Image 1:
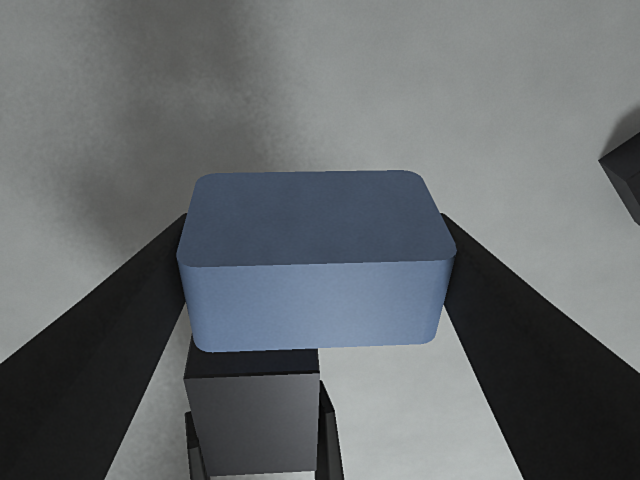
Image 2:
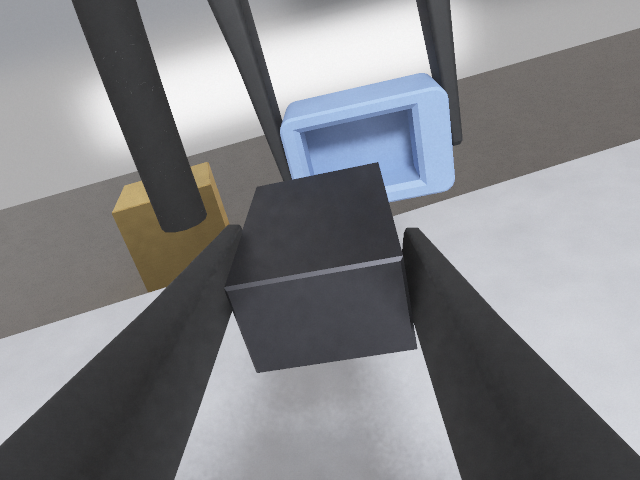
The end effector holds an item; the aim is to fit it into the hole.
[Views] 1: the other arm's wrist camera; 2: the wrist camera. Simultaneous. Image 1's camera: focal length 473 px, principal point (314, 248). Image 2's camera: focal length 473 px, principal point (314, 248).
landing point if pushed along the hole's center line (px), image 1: (248, 281)
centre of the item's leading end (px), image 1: (253, 339)
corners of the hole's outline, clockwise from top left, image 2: (299, 134), (412, 109), (421, 181), (316, 202)

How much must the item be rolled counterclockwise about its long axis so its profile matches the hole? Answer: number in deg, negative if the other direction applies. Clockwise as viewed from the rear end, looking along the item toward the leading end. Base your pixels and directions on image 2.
0
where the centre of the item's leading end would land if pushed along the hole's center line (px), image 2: (325, 182)
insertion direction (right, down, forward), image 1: [0.02, -0.79, -0.61]

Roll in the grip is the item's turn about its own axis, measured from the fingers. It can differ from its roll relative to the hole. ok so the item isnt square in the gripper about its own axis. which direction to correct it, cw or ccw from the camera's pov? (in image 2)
cw
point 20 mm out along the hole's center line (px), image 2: (365, 178)
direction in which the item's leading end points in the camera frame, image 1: [0.02, -0.79, -0.61]
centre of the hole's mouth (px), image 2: (361, 158)

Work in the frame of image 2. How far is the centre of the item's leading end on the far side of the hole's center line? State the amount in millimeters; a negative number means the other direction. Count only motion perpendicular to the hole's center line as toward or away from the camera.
8

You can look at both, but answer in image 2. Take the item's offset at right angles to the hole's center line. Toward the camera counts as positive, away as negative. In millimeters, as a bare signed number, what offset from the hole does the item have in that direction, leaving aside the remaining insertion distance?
-8
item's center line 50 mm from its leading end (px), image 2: (324, 298)
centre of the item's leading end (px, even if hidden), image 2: (325, 210)
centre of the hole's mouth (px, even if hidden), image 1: (302, 295)
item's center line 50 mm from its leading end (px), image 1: (261, 428)
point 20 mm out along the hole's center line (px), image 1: (302, 344)
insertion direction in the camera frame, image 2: [0.02, -0.50, 0.86]

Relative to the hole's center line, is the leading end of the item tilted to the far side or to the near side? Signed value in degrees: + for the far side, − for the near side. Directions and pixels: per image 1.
0

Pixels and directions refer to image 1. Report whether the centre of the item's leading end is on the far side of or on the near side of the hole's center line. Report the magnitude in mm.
far side, 7 mm

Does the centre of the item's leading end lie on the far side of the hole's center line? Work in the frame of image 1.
yes
